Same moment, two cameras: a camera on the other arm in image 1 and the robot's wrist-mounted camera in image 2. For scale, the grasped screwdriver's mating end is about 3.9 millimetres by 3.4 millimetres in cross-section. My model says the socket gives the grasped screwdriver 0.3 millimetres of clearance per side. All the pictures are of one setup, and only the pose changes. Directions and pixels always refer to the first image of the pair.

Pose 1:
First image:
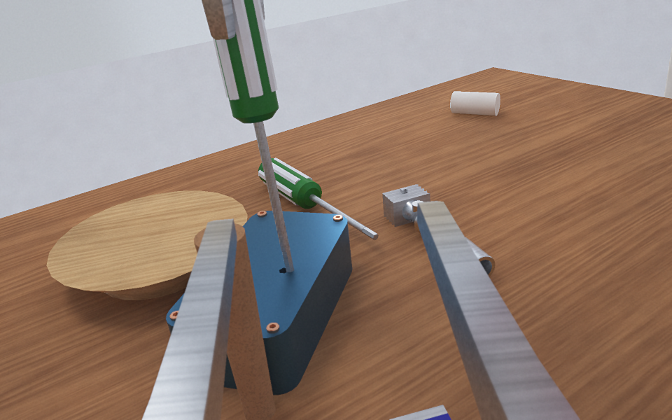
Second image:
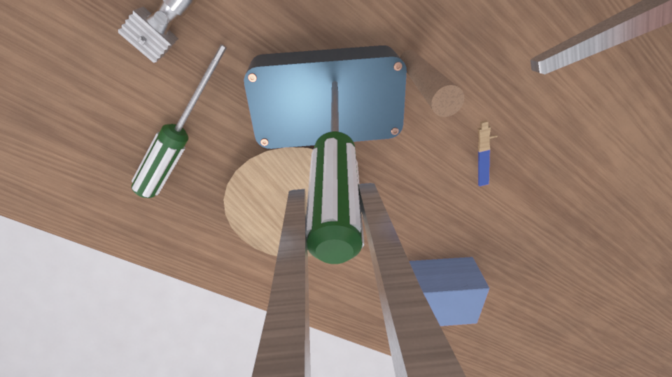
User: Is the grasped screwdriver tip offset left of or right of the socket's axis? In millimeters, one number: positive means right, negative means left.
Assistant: 2.7
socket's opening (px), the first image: [283, 270]

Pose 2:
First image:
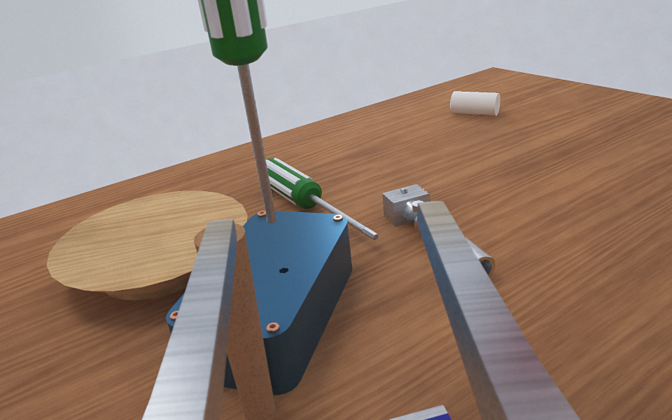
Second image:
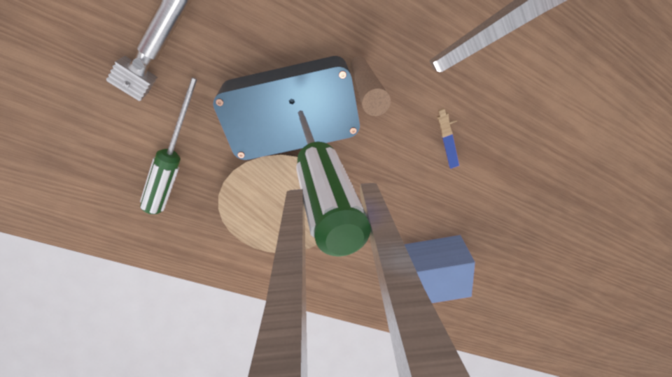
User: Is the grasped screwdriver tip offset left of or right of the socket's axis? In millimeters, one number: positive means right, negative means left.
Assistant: -1.4
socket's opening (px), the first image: [283, 270]

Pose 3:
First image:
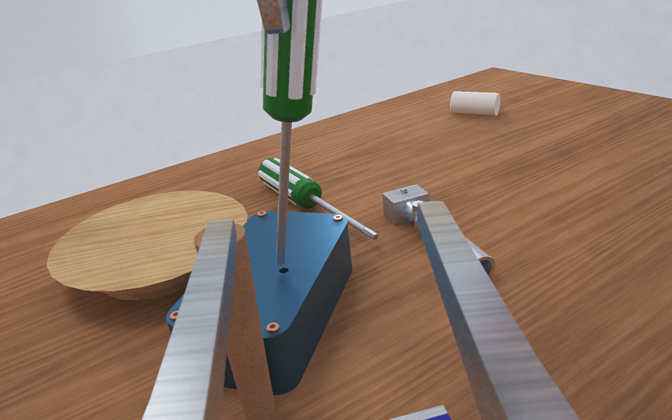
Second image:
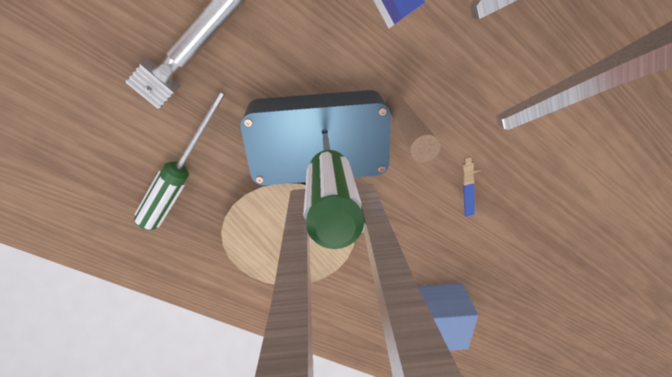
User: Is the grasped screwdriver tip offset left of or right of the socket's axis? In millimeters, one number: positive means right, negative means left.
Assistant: -1.0
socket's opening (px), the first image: [283, 270]
